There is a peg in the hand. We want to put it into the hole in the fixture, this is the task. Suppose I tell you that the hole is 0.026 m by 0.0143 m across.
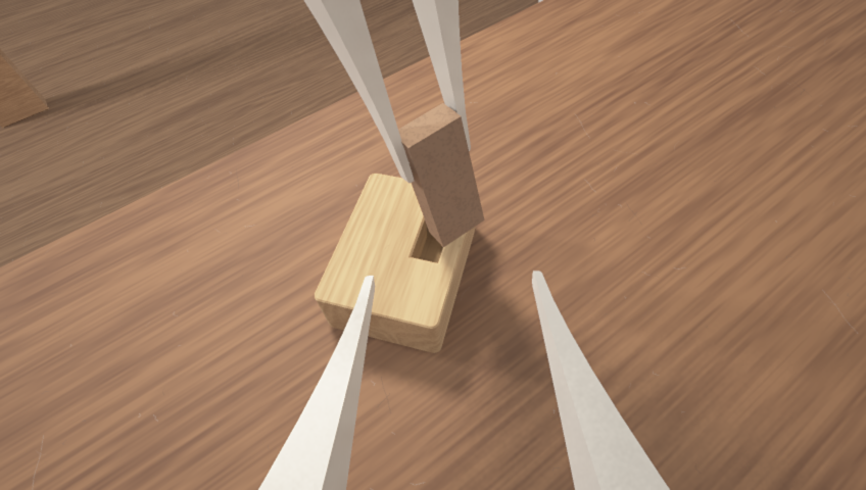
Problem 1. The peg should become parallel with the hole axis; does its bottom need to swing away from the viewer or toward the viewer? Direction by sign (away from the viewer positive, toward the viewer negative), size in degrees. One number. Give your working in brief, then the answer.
If it were straight, the peg would be seen about 36° from end-on
It's seen about 42° from end-on
Its back end leans 42 - 36 = 6° away from the viewer, so its bottom points toward the viewer
Answer: +6
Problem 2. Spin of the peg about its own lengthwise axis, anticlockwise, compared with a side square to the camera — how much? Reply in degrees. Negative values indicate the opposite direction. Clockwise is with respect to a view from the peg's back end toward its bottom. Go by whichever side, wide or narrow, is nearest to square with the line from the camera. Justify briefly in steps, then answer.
Across its bottom, its midline runs from [436, 239] to [476, 213]
Square to the camera, that would run from [432, 233] to [480, 218]
So it's rolled about 22° anticlockwise
Answer: +22
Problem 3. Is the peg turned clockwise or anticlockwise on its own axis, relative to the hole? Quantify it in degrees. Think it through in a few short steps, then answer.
Across its bottom, its midline runs from [436, 239] to [476, 213]
Matched to the hole, that would run from [450, 246] to [462, 207]
So it's rolled about 41° clockwise
Answer: Clockwise, 41 degrees
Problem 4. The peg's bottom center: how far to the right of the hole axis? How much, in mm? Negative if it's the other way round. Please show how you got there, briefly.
Bottom at [456, 226], hole at [431, 238]
Gap along the axis ≈ 9.3 mm
Pushed straight in, it lands at [456, 236]
Its miss has a component of 25.5 px to the right
Scale that way ≈ 1.94 px/mm
Offset = 25.5 / 1.94 = 13.1 mm
Answer: +13.1
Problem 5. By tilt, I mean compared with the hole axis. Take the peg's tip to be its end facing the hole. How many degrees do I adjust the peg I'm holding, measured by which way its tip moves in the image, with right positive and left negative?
-11°
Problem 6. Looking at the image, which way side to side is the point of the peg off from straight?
Right
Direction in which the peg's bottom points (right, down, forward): [0.23, 0.61, 0.76]
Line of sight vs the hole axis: 35 degrees
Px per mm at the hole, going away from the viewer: 1.6
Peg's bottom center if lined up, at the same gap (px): [430, 228]
